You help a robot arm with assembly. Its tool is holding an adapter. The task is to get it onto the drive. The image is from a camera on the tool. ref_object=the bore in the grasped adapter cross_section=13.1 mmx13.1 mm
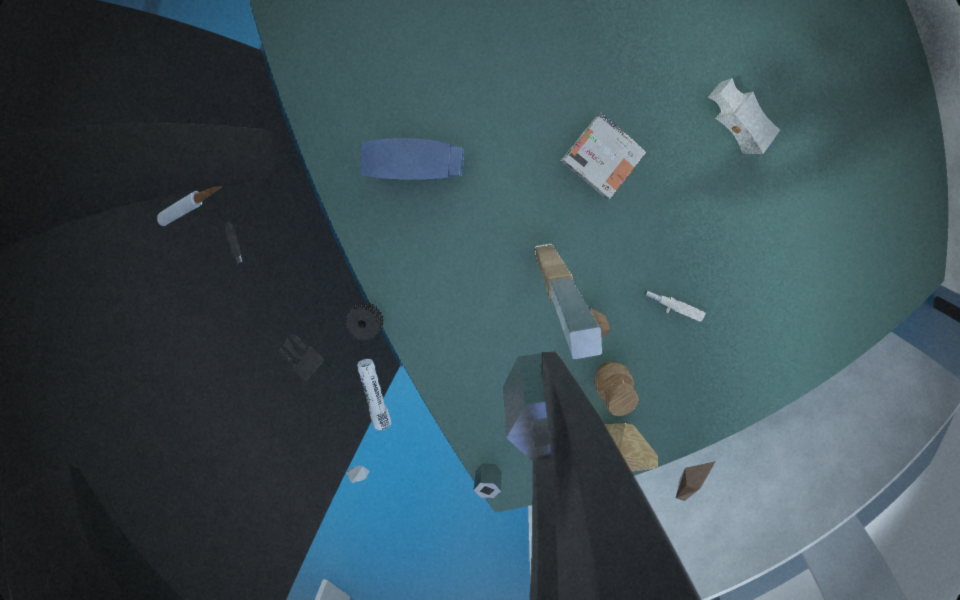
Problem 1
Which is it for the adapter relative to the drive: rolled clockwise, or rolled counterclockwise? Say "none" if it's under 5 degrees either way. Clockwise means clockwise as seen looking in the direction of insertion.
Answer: none
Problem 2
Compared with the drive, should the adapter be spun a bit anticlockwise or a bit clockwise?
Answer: anticlockwise
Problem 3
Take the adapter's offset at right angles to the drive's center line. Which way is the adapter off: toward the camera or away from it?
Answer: Away from the camera, 9.4 mm.
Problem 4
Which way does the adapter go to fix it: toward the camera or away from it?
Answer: Toward the camera, 9.4 mm.
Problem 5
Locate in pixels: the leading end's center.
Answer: [539, 381]
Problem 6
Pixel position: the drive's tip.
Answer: [586, 343]
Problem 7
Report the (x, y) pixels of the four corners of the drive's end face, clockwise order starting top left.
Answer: [569, 332], [600, 327], [602, 354], [572, 359]
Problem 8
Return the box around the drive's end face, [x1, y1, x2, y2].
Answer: [569, 327, 602, 359]
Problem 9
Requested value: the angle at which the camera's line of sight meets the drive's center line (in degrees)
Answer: 30
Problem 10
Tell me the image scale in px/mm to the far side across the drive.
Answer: 2.1
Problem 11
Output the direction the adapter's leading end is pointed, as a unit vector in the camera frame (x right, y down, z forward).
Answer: [0.01, -0.35, 0.94]
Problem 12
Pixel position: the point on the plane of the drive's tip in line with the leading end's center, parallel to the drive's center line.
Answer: [539, 377]
